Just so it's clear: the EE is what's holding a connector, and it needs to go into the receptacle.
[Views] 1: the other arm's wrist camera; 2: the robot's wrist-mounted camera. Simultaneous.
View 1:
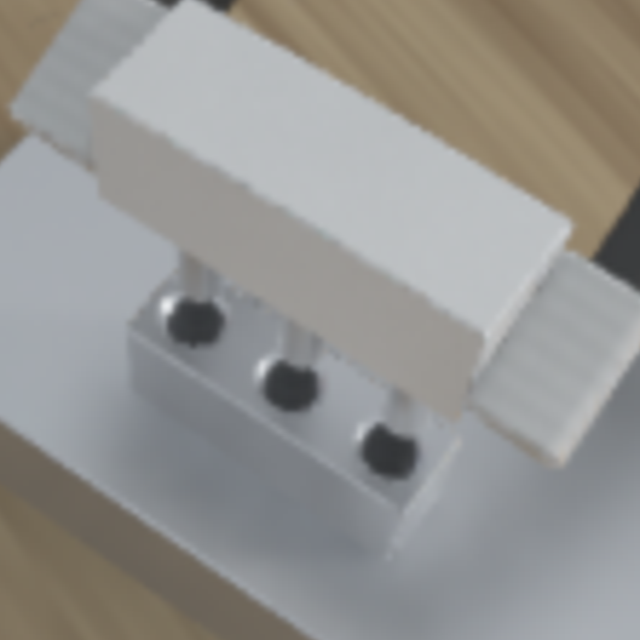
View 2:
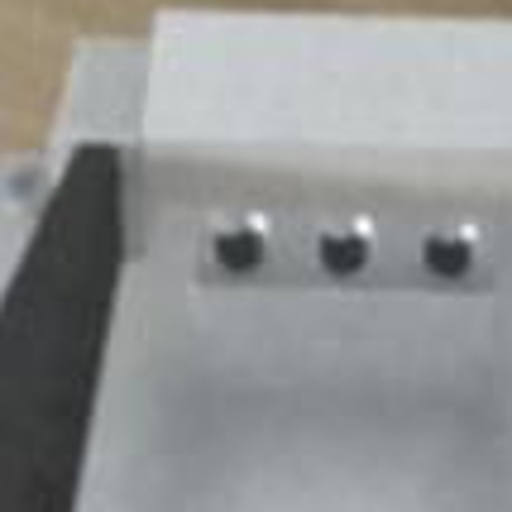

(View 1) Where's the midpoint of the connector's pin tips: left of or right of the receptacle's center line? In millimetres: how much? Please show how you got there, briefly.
Leading end at [302, 346], receptacle at [291, 381]
Gap along the axis ≈ 8.5 mm
Pushed straight in, it lands at [296, 384]
Its miss has a component of 5.5 px right
Scale that way ≈ 9.99 px/mm
Offset = 5.5 / 9.99 = 0.6 mm
Answer: Right, 0.6 mm
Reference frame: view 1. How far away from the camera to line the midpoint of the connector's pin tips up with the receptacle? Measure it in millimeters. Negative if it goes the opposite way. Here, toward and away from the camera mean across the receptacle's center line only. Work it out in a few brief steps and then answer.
View 1: leading end at [302, 346], receptacle at [291, 381]
View 2: leading end at [339, 216], receptacle at [343, 246]
Let g be the gap along the axis, d the offset away from view 1's camera, and s the offset to the right in view 1
s ≈ 0.5 mm
In view 1 it looks 3.5 mm out along the axis: 0.44 g + 0.9 d = 3.5
In view 2 it looks 3.0 mm out along the axis: 0.36 g - 0.82 d - 0.44 s = 3.0
Solving: g = 8.4 mm, d = -0.2 mm
Answer: +0.2
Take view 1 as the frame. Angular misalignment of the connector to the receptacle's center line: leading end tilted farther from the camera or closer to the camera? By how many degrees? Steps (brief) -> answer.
If it were straight, the connector would be seen about 27° from end-on
It's seen about 28° from end-on
Its top leans 28 - 27 = 1° farther from the camera, so its leading end points closer to the camera
Answer: Closer, 1 degree
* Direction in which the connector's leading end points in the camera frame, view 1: [0.01, 0.34, 0.94]
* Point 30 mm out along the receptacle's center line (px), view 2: [347, 129]
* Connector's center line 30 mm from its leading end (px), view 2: [344, 90]
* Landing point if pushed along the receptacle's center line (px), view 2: [338, 246]
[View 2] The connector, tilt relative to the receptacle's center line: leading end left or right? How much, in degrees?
0 degrees
